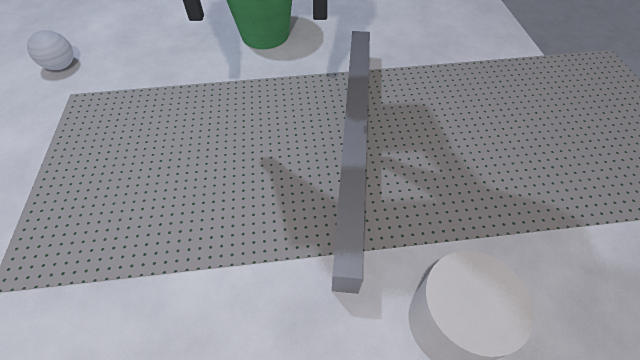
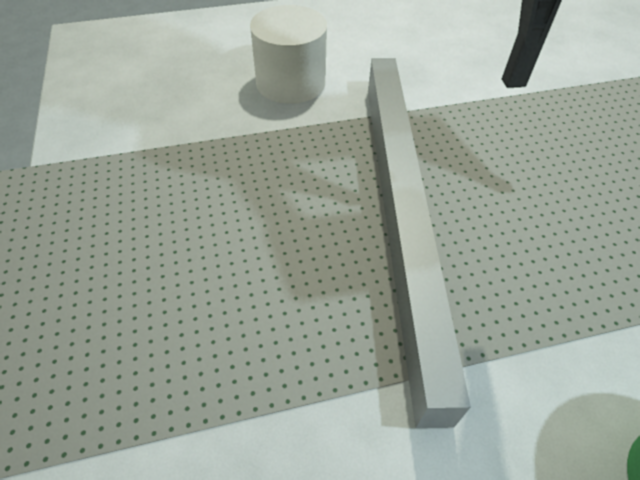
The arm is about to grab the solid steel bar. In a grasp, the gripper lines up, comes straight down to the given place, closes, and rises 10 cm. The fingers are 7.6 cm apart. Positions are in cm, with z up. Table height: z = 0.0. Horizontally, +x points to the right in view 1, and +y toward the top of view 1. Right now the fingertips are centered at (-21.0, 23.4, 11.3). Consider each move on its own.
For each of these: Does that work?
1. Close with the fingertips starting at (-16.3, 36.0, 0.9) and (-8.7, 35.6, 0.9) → No
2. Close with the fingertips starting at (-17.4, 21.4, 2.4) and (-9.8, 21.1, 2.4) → Yes
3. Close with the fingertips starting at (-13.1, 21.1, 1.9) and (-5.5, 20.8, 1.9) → No
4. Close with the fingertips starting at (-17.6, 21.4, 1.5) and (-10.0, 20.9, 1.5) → Yes
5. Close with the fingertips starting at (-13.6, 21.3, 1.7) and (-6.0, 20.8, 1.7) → No
